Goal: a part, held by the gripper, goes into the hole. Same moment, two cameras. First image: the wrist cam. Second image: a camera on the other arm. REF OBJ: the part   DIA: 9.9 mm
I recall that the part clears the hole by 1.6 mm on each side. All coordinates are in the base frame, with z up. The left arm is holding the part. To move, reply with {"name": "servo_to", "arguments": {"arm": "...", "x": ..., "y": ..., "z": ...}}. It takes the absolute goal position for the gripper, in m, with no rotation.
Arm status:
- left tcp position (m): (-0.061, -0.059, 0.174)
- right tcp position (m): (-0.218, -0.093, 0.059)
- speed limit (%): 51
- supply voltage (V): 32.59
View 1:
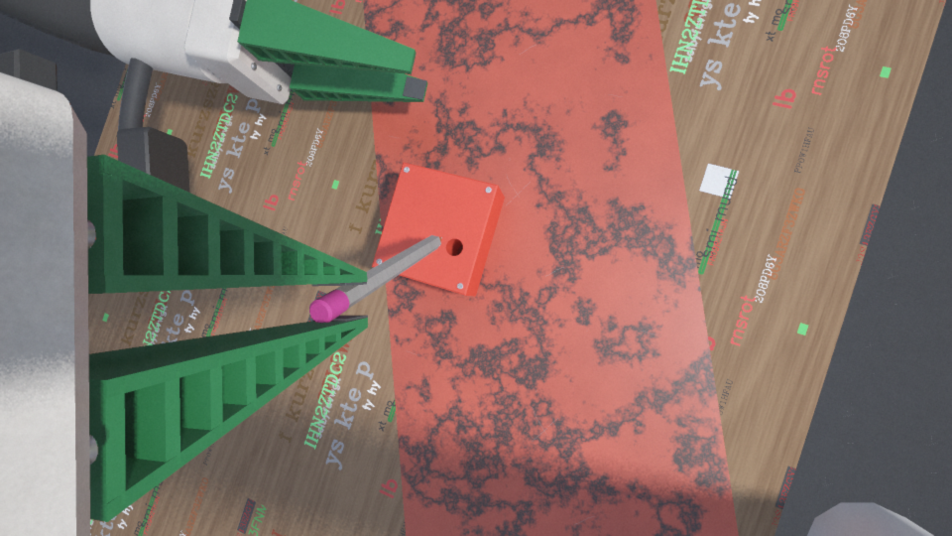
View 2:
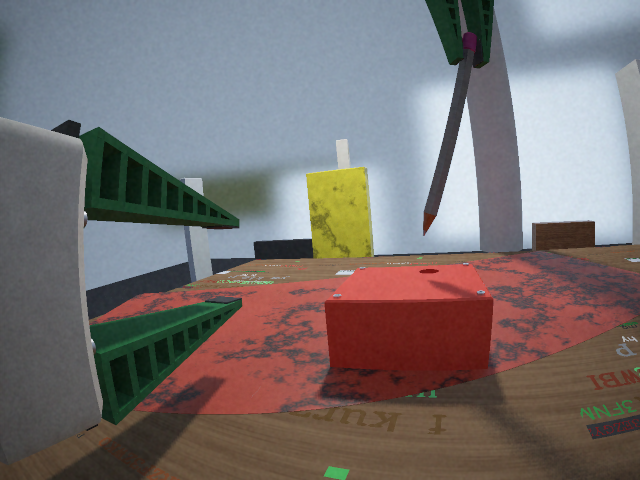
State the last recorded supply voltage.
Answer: 32.59 V
